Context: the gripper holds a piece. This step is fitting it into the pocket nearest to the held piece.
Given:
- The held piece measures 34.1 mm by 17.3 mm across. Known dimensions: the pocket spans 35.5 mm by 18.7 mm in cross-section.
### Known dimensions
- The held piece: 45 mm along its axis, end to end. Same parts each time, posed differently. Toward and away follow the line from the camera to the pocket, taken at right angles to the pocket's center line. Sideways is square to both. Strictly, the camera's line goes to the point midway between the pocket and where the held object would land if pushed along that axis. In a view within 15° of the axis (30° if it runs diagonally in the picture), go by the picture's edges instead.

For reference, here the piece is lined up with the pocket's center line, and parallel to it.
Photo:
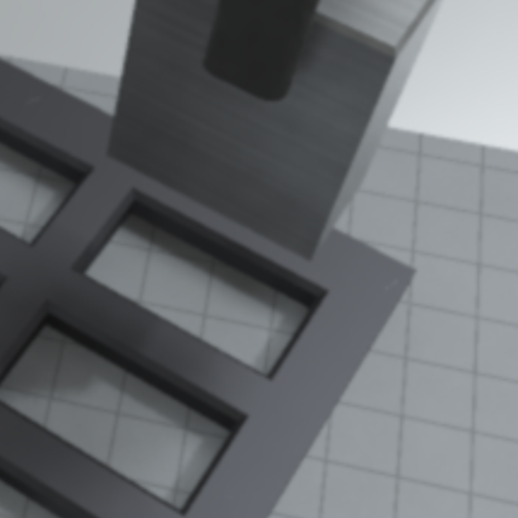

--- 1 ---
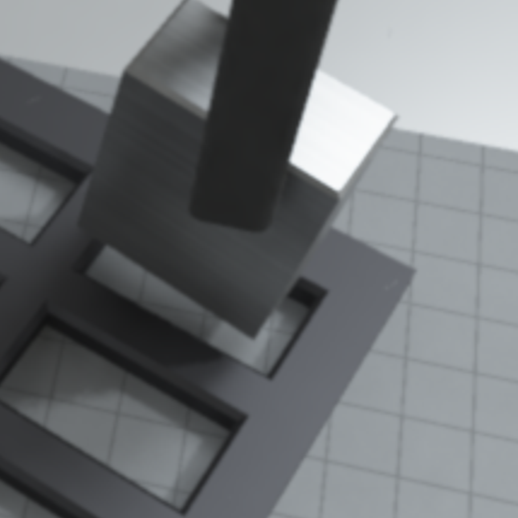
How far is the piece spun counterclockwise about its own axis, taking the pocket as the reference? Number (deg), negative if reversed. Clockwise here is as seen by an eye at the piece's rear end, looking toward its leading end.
-2
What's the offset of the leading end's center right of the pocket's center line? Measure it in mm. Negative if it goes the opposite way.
-2.9
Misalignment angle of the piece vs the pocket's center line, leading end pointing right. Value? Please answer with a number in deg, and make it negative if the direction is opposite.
-4
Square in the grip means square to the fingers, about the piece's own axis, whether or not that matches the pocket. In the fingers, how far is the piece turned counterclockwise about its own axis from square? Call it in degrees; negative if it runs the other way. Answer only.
-20

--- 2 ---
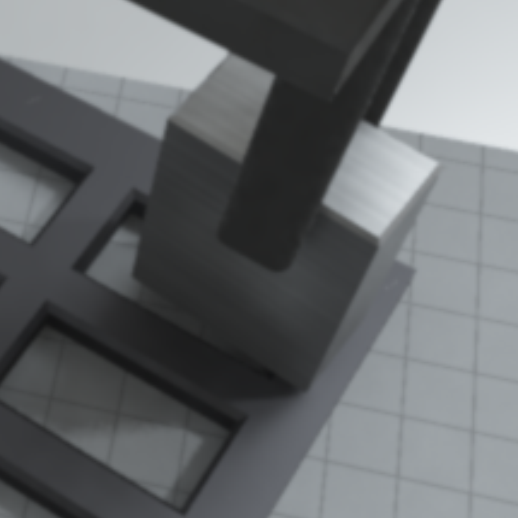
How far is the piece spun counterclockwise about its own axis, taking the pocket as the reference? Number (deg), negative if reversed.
-5
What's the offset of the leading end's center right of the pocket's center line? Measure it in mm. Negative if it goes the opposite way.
+8.2
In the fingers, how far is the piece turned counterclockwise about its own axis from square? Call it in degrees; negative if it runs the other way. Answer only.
-5

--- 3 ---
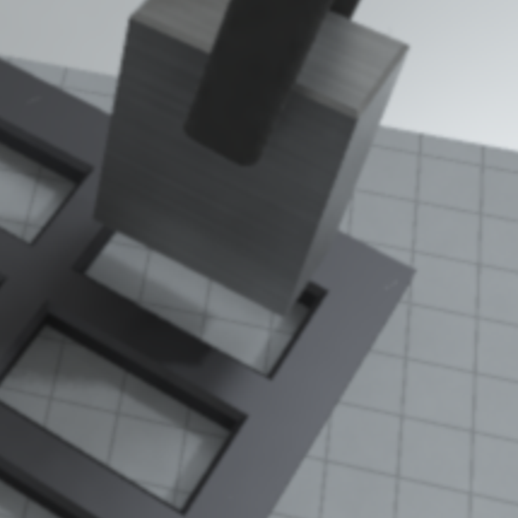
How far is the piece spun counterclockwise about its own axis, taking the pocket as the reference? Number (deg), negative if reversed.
0
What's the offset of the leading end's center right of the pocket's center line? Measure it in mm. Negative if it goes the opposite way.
-0.4
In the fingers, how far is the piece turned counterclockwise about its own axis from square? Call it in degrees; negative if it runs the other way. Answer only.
0

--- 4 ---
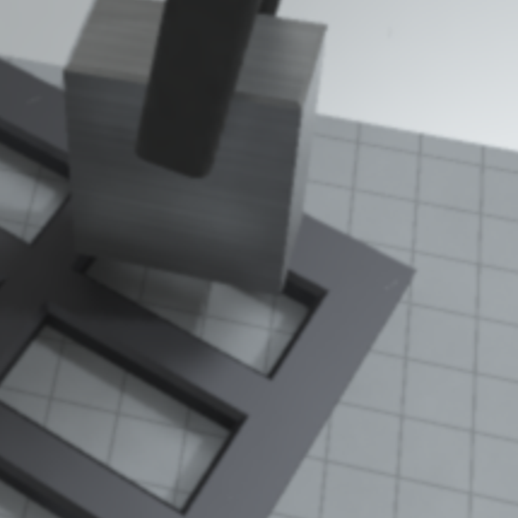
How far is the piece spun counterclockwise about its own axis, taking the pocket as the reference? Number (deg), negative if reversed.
+14
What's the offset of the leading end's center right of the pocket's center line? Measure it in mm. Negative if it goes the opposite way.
-3.7
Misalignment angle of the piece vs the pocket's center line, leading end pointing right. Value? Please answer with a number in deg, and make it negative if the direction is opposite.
+8
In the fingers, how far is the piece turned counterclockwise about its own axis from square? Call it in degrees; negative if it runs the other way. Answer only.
+5

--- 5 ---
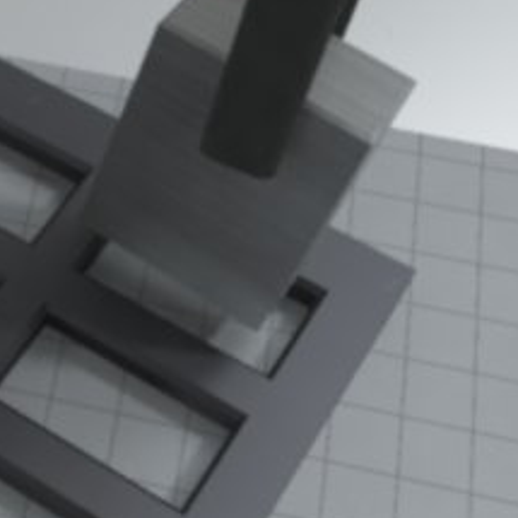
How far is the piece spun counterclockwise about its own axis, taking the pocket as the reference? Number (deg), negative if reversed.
-1
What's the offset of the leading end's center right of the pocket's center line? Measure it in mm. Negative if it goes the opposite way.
-3.2
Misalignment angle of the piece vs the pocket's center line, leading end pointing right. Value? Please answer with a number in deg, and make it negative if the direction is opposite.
-7
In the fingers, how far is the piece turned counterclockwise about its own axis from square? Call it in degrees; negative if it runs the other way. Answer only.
-6
